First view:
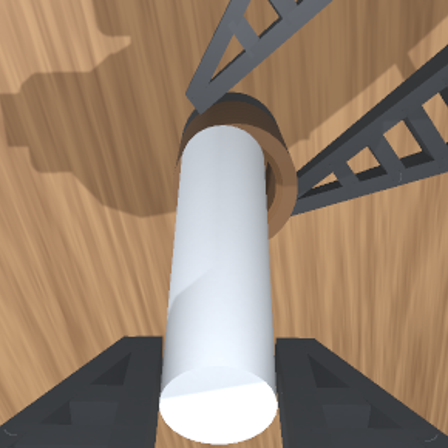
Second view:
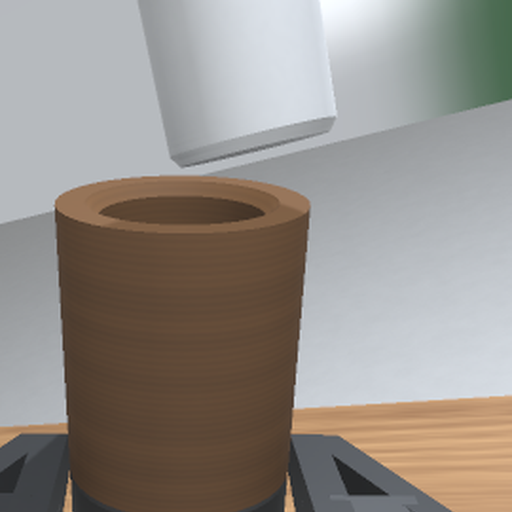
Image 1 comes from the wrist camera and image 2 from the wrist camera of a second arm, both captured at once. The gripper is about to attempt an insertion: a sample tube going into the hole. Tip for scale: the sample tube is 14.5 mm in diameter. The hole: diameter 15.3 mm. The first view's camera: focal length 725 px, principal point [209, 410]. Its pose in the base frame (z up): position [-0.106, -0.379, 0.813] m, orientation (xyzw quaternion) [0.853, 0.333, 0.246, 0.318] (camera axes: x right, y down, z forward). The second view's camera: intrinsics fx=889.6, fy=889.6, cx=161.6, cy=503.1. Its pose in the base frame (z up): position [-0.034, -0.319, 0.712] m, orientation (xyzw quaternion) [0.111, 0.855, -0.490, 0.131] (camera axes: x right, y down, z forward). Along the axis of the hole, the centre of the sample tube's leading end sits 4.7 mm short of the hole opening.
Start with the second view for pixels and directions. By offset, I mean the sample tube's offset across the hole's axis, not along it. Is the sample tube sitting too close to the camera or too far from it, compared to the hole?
Too close
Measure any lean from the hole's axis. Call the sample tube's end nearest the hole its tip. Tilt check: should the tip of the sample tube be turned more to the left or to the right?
left
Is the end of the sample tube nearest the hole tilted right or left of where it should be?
right
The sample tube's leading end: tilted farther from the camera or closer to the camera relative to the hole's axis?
Closer
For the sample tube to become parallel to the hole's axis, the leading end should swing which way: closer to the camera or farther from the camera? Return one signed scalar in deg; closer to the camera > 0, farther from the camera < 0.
-11.5
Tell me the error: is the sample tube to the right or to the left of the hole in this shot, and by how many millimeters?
To the right, 6.2 millimeters
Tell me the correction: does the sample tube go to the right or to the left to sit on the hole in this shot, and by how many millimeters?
To the left, 6.2 millimeters
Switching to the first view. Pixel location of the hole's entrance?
[235, 189]
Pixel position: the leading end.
[222, 161]
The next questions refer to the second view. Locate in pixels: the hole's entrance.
[182, 200]
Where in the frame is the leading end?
[254, 149]
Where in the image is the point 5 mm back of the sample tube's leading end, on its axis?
[243, 87]
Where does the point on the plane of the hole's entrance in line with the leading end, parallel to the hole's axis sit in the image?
[251, 206]
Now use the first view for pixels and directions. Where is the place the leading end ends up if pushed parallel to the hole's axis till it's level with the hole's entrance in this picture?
[222, 156]
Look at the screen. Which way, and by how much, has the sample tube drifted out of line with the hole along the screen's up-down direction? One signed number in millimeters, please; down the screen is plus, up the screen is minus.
-6.0 mm
